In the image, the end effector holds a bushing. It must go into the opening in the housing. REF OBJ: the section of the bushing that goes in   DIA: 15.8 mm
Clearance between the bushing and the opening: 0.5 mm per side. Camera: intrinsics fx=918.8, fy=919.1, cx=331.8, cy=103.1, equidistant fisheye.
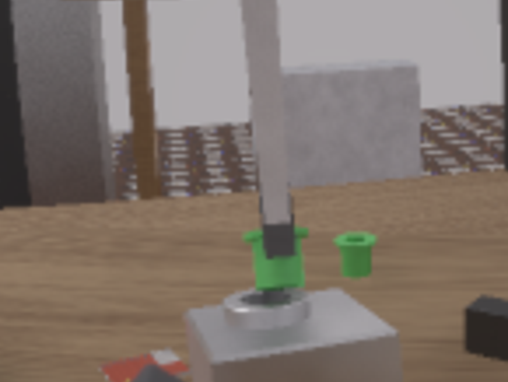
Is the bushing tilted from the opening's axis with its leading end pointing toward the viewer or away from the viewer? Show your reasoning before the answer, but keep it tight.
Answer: If it were straight, the bushing would be seen about 76° from end-on
It's seen about 95° from end-on
Its rear end leans 95 - 76 = 19° away from the viewer, so its leading end points toward the viewer
Answer: Toward
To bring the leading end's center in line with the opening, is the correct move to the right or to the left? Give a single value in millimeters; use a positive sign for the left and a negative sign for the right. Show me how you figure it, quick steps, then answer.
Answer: Leading end at (280, 287), opening at (265, 297)
Gap along the axis ≈ 2.7 mm
Pushed straight in, it lands at (281, 296)
Its miss has a component of 16.5 px to the right
Scale that way ≈ 3.1 px/mm
Offset = 16.5 / 3.1 = 5.3 mm
Answer: 5.3
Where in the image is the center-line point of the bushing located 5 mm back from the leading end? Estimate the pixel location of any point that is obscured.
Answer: (279, 272)
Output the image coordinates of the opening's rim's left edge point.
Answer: (239, 300)
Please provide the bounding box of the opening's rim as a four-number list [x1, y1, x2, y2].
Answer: [239, 291, 290, 304]
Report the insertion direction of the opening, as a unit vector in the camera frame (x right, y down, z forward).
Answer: [0.08, 1.00, 0.05]
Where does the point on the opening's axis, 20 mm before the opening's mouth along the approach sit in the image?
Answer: (259, 237)
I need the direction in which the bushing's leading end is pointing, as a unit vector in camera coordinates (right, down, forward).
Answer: [0.10, 0.95, -0.28]
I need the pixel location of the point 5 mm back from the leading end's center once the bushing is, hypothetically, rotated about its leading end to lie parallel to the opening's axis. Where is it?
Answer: (279, 273)
